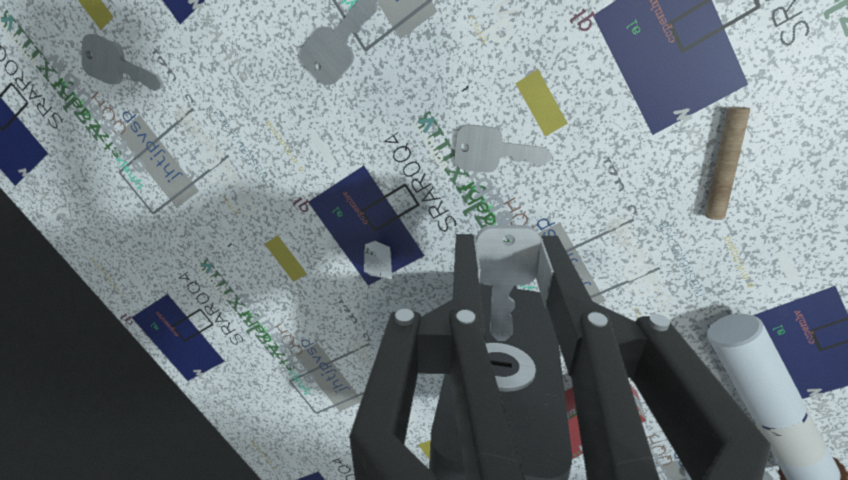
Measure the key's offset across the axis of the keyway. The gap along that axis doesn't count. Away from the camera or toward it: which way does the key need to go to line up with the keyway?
toward

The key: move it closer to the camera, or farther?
Closer

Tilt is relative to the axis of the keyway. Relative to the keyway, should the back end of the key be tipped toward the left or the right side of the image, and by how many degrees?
Toward the right side, 2.4 degrees

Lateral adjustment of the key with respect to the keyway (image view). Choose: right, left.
Right

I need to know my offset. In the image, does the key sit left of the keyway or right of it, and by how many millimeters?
Left of it, 0.6 mm

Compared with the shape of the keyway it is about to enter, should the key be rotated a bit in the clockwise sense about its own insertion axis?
Yes

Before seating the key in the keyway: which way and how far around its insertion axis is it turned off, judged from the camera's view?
counterclockwise 9.9°

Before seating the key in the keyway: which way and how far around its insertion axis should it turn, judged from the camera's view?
clockwise 9.9°
